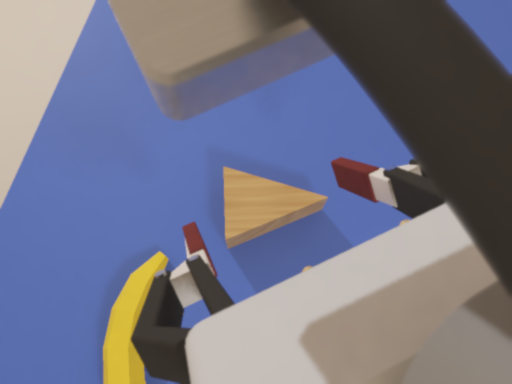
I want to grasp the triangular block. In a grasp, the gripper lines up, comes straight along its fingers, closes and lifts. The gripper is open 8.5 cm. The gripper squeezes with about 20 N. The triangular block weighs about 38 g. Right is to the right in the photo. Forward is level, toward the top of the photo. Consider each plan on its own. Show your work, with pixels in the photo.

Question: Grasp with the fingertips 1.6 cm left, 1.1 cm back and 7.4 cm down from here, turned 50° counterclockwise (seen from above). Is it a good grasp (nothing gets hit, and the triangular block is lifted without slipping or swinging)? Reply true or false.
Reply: Open fingertips: [228, 308] and [258, 197]
Their height above the table: 1.5 cm
Way in: a finger hits the triangular block at [287, 188].
Answer: false

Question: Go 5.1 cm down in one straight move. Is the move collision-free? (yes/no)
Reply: Path of the gripper's tip: [269, 203] to [266, 227]
Height above the table: 8.8 cm to 3.8 cm
Nothing is in the way.
Answer: yes

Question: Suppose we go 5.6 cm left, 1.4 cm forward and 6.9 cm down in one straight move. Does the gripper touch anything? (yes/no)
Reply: Path of the gripper's tip: [269, 203] to [190, 215]
Height above the table: 8.8 cm to 1.9 cm
After 7.2 cm, a finger hits the triangular block at [269, 195].
Answer: yes
